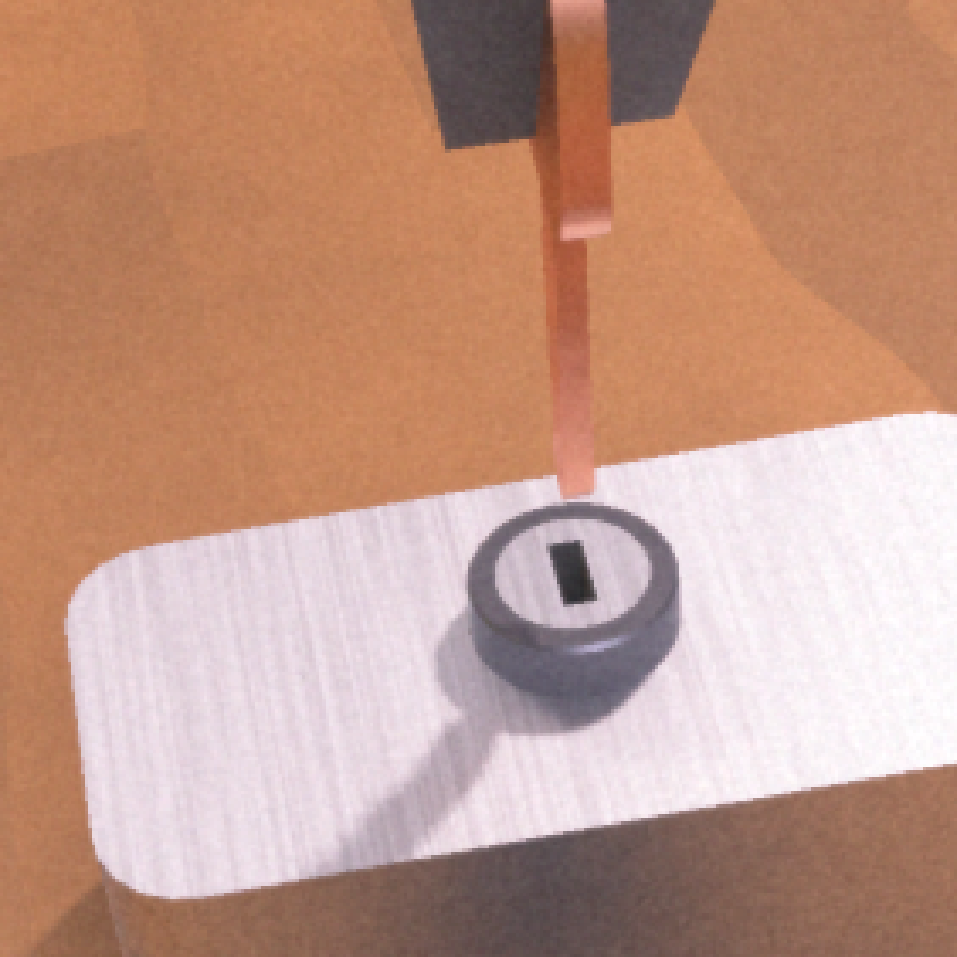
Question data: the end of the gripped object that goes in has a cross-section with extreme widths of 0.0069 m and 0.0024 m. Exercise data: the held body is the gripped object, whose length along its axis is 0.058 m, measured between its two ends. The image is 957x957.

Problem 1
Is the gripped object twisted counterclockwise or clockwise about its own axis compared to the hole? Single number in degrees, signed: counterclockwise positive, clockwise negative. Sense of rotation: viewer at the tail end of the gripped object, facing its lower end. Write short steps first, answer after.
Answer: Across its lower end, its midline runs from [559, 491] to [589, 487]
Matched to the hole, that would run from [559, 492] to [589, 487]
So it's rolled about 2° clockwise
So: -2
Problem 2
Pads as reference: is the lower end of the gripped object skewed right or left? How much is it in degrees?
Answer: 0 deg
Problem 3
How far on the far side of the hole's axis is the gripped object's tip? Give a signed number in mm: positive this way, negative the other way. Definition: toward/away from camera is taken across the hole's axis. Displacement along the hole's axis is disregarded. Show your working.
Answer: Lower end at [574, 489], hole at [572, 572]
Gap along the axis ≈ 8.8 mm
Pushed straight in, it lands at [578, 567]
Its miss has a component of 4.8 px away from the camera
Scale that way ≈ 8.53 px/mm
Offset = 4.8 / 8.53 = 0.6 mm
So: 0.6
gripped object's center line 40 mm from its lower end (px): [555, 74]
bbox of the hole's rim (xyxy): [546, 539, 598, 607]
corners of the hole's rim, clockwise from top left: [546, 545], [580, 539], [598, 600], [563, 607]
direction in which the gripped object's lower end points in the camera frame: [0.08, 0.61, 0.79]
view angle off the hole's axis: 45 deg
